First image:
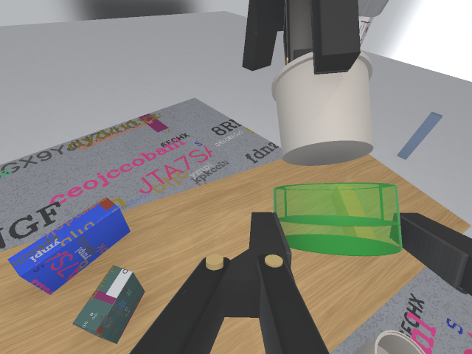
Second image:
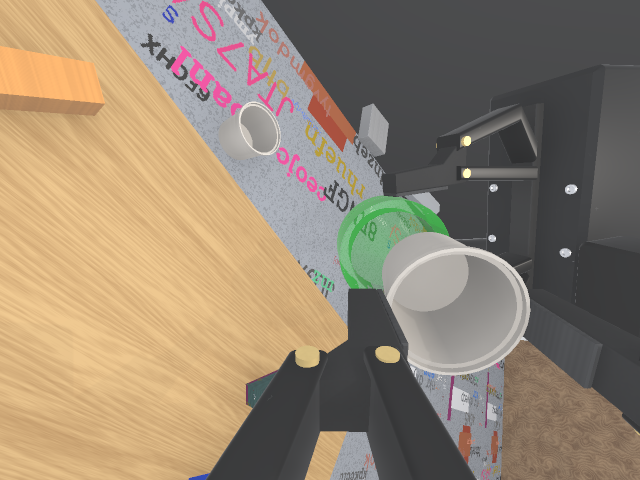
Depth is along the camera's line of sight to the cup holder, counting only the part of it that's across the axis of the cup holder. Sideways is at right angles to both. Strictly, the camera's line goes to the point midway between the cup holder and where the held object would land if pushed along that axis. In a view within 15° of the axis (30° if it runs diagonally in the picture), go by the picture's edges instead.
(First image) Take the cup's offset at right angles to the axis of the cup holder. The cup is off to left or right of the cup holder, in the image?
Left

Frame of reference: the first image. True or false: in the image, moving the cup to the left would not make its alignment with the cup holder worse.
False

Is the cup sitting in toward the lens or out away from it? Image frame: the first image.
in

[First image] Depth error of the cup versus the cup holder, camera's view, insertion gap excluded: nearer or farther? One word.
nearer

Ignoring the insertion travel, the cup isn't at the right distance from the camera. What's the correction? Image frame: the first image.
Move it farther from the camera.

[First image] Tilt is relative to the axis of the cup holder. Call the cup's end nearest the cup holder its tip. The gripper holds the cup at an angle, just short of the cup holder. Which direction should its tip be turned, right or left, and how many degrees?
Left, 3 degrees

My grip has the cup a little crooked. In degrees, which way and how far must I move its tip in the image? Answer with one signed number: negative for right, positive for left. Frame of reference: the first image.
3°

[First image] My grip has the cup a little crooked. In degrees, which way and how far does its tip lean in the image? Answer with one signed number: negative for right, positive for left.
-3°

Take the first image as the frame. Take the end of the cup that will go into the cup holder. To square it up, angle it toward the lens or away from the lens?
Away from the lens

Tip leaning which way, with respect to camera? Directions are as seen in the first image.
Toward the camera.
